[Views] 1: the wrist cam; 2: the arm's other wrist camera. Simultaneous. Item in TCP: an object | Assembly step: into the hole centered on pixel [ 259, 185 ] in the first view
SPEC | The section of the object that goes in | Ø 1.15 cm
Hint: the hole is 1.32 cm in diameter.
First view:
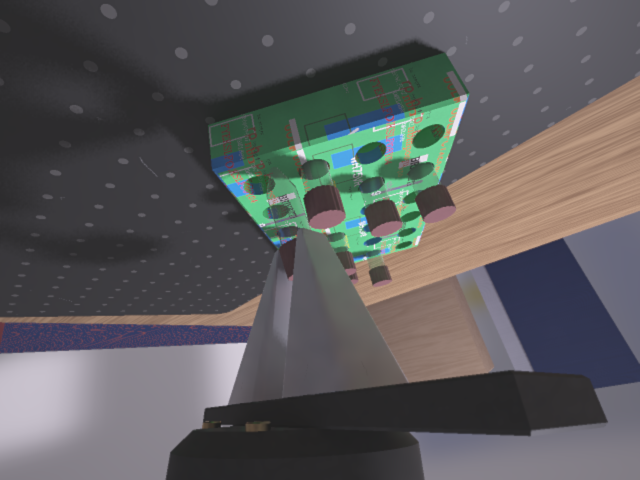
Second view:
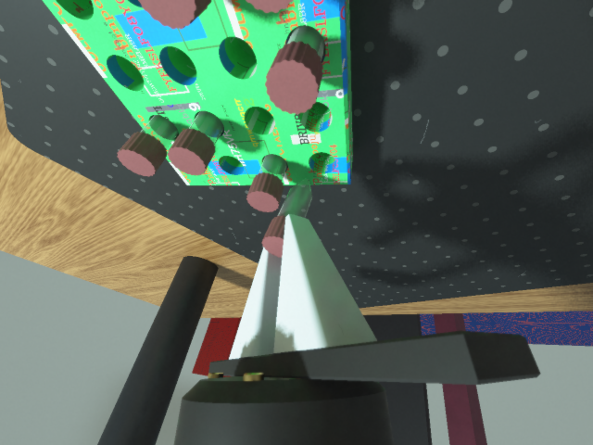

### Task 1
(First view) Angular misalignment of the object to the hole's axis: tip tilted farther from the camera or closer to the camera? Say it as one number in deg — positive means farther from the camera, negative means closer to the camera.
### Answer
-6
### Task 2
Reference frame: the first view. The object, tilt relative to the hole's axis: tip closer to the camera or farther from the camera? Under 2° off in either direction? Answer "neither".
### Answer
closer
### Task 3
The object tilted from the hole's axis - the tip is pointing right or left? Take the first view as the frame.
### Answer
left
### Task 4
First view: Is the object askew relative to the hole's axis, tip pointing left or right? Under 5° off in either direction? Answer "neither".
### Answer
left
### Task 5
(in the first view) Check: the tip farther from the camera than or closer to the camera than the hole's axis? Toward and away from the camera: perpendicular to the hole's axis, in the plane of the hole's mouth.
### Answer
closer
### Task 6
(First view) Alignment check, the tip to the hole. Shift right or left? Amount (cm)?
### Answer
0.67 cm left
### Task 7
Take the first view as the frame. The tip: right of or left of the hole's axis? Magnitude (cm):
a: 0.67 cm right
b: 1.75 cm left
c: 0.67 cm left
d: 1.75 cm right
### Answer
a
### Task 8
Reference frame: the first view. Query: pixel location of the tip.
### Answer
[273, 169]
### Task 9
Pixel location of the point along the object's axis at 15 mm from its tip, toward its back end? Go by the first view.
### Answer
[285, 203]
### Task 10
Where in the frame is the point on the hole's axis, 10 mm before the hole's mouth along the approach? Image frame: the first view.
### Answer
[262, 206]
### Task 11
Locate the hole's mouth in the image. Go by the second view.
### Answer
[322, 163]
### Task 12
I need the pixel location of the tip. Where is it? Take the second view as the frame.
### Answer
[306, 180]
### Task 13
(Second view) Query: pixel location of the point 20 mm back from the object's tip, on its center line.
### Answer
[295, 208]
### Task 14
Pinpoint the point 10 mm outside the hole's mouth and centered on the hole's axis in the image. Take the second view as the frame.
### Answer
[319, 178]
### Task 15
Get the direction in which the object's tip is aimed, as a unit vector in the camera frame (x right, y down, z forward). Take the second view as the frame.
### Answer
[0.26, -0.74, 0.62]
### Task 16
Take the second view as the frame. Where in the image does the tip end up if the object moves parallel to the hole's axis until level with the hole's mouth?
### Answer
[306, 178]
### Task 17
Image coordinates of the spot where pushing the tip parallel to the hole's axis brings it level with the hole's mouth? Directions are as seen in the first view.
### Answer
[273, 165]
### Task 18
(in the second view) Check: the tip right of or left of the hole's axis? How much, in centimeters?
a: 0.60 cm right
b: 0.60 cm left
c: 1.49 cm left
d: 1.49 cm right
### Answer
b
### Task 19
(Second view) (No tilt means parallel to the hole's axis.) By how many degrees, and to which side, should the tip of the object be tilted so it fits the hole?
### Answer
7° to the left
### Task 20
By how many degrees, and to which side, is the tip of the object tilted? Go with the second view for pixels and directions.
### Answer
7° to the right
